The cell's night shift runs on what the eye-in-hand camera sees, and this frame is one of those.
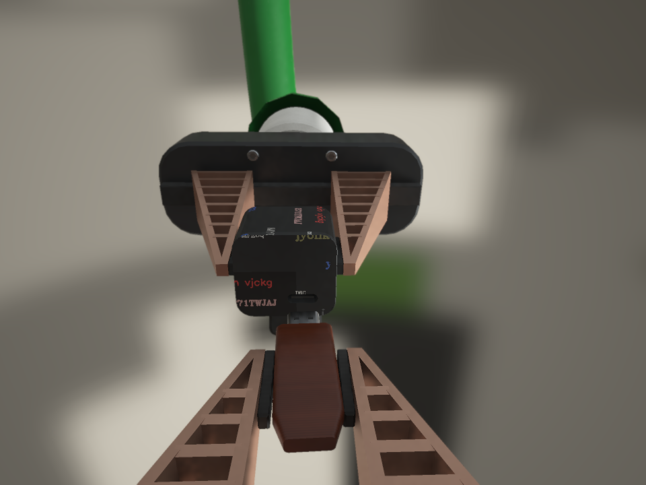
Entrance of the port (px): (302, 298)
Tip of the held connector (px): (303, 314)
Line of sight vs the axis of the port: 33 deg
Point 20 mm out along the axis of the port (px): (302, 342)
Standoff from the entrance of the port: 10.8 mm
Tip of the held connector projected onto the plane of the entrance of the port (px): (303, 293)

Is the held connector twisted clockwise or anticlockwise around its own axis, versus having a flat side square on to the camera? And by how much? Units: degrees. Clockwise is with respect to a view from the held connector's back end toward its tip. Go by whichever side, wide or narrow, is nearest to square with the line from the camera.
Clockwise, 2 deg

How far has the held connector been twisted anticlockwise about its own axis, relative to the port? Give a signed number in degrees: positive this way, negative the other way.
0

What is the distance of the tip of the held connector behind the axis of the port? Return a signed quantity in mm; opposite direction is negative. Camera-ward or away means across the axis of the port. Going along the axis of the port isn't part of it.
-1.9

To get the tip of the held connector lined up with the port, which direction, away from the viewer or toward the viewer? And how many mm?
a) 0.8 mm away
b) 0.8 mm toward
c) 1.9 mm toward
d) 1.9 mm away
d

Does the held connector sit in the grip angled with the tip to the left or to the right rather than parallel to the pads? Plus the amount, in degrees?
Left, 2 deg

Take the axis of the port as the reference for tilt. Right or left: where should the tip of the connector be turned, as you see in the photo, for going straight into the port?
right
